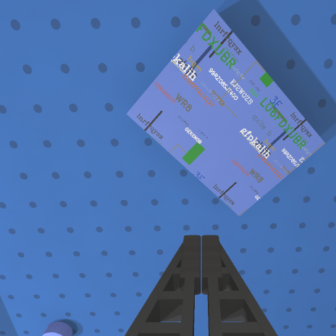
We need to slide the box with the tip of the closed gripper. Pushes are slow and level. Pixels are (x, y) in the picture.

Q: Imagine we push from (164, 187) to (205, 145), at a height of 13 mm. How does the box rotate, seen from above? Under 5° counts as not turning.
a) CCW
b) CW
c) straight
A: c
